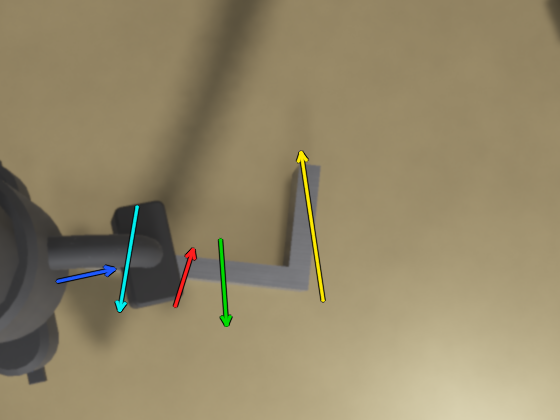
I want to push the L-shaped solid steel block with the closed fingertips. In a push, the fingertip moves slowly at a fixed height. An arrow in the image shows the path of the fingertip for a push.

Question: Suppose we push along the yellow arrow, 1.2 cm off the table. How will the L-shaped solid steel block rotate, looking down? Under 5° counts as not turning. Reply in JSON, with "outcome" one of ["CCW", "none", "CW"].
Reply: {"outcome": "CCW"}
